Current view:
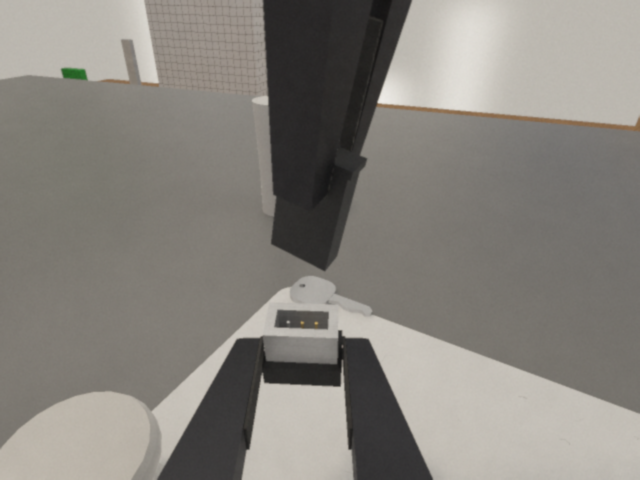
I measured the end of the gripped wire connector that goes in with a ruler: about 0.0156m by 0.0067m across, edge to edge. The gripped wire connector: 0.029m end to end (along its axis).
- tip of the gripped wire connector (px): (303, 251)
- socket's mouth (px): (302, 319)
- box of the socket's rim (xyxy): [273, 309, 329, 329]
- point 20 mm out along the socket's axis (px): (299, 270)
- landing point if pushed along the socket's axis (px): (307, 323)
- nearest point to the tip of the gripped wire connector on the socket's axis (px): (297, 247)

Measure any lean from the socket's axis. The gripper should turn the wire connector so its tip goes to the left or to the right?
So the tip goes to the right.

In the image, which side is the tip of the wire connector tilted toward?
Left

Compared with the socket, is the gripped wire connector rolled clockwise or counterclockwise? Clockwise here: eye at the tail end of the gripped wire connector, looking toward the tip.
clockwise

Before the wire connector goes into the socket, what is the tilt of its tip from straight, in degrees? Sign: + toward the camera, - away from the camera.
-3°

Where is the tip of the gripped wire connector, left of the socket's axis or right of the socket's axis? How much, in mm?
right, 1.5 mm

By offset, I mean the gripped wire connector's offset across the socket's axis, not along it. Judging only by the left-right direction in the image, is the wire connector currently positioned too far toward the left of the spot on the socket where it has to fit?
No

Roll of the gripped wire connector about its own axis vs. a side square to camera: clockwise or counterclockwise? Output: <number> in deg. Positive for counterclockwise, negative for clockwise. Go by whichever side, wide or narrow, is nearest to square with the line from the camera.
-23

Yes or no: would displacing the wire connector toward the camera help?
No

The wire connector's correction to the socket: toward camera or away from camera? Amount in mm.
Away from camera, 1.7 mm.

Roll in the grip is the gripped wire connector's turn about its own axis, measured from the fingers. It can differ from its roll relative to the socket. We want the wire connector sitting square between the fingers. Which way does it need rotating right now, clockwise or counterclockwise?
It needs rotating counterclockwise, by 2°.

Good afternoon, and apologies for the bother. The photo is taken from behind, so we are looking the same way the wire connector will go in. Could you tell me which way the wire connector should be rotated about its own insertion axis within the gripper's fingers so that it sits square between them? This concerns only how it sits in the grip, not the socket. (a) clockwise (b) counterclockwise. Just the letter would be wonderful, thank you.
b
